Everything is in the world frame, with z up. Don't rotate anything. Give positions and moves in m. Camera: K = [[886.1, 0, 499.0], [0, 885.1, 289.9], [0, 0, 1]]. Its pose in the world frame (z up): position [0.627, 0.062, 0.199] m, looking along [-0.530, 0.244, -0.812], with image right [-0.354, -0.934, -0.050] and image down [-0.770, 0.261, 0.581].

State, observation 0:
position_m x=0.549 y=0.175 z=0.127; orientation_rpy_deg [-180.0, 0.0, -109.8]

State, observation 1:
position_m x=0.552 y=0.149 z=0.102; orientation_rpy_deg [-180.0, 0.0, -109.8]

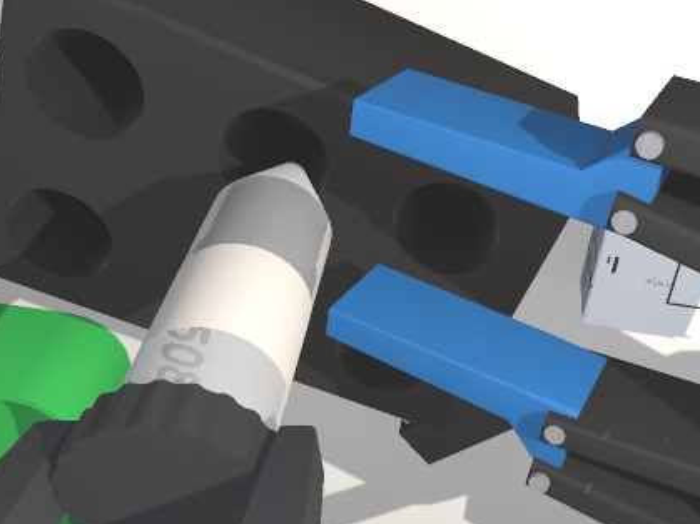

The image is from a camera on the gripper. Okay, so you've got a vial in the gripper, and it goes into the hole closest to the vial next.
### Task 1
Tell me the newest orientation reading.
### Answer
[-180.0, 0.0, -109.8]
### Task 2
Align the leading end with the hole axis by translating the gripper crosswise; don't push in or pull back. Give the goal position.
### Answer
x=0.556 y=0.153 z=0.102
